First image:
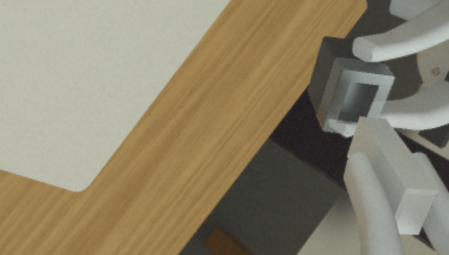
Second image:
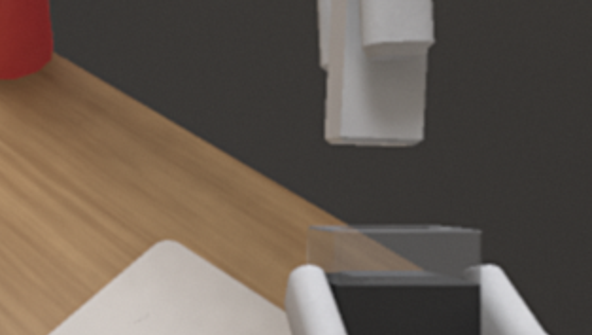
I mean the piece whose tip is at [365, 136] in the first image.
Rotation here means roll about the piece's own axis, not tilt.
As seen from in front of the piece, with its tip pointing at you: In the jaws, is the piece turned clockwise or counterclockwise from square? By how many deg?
counterclockwise, 6.0°
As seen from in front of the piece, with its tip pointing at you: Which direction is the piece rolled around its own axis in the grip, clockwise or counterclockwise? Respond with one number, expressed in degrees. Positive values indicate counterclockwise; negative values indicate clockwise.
6.0
